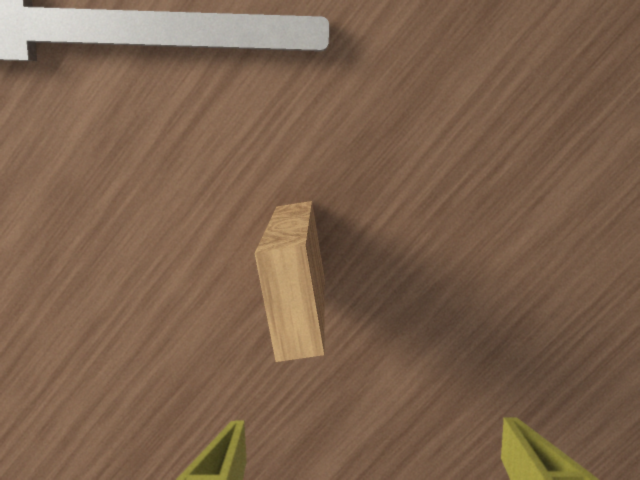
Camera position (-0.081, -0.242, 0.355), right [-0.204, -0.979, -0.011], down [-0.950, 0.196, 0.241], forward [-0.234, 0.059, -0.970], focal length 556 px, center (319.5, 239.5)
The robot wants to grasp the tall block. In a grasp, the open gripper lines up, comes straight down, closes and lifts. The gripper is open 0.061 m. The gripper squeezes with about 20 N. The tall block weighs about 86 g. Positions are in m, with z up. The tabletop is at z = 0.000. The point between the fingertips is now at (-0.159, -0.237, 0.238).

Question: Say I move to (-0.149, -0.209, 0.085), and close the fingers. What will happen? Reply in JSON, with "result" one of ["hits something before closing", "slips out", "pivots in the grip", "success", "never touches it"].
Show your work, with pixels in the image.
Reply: Open fingertips: (230, 253) and (351, 251)
Their height above the table: 0.085 m
Way in: clear.
The fingers overlap it by 0.030 m from their tips.
Width at the pads: 0.025 m
Once gripped, the pads press on it head-on.
Weight: about 86 g
Center of mass: (296, 268), 0.017 m horizontally from the middle of where it's gripped
The pads can hold that.
Answer: {"result": "success"}
